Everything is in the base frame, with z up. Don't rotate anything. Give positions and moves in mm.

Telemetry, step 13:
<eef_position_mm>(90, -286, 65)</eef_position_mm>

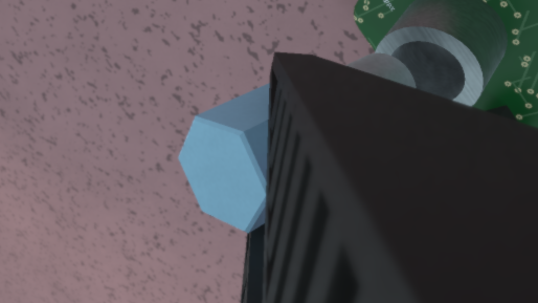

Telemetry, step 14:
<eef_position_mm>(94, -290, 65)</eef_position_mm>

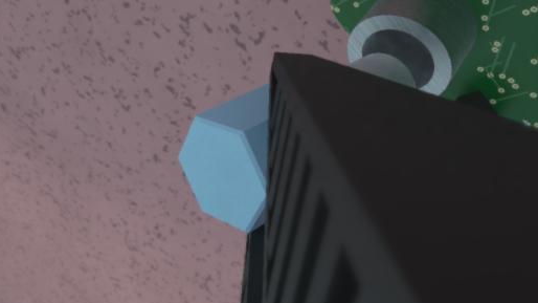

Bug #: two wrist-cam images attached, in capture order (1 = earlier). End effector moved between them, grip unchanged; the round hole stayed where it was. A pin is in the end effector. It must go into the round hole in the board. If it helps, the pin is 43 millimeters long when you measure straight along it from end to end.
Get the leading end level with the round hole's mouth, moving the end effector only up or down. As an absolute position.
(94, -290, 56)

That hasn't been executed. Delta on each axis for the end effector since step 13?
(4, -4, 0)
